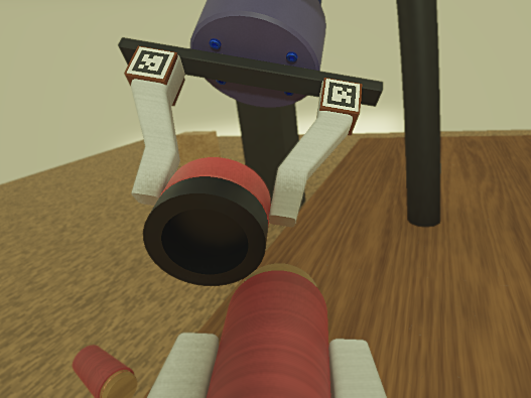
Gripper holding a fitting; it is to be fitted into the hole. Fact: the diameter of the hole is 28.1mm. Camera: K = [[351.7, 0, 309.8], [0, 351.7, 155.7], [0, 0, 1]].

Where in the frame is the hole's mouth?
(205, 243)
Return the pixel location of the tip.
(279, 298)
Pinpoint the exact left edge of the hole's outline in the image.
(161, 237)
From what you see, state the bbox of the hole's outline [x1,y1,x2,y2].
[161, 209, 248, 274]
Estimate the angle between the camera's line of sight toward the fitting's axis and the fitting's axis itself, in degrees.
33.3°
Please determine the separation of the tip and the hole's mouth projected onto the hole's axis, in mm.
11 mm
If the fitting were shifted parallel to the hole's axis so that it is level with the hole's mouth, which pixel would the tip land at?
(281, 271)
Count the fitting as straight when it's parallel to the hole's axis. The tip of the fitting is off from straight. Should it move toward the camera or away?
toward
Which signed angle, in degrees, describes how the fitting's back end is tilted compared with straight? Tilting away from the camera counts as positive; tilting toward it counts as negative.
-16.5°
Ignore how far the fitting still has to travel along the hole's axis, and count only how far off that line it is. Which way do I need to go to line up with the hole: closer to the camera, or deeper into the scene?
Closer to the camera.
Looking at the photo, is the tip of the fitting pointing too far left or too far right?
It's pointing too far right.
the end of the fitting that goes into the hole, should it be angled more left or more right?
left
